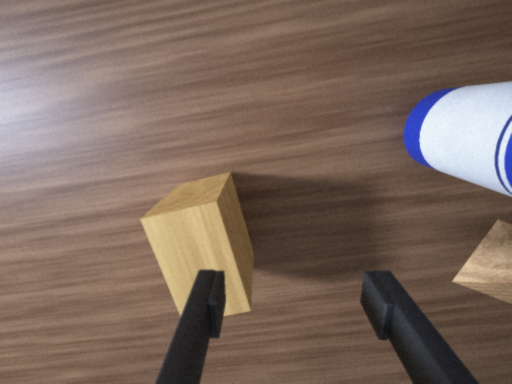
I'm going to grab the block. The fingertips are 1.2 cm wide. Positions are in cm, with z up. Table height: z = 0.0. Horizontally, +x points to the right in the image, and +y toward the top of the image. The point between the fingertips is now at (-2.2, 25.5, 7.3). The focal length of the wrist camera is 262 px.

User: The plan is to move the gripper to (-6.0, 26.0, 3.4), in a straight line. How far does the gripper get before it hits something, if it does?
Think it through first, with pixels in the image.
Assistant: Path of the gripper's tip: (293, 286) to (199, 219)
Height above the table: 7.3 cm to 3.4 cm
After 3.5 cm, a finger hits the block at (169, 250).
Answer: About 3.5 cm

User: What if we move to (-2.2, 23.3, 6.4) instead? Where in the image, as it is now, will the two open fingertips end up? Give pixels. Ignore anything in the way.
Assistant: (230, 318) and (345, 319)
